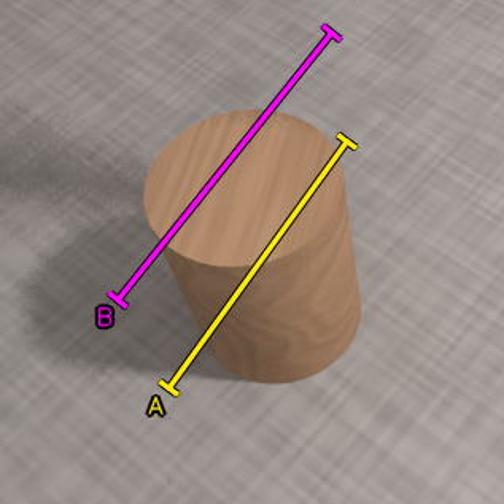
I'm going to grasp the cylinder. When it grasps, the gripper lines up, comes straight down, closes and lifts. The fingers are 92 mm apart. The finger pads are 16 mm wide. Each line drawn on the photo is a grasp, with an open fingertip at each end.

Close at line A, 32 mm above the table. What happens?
It's held firmly, and lifts cleanly.
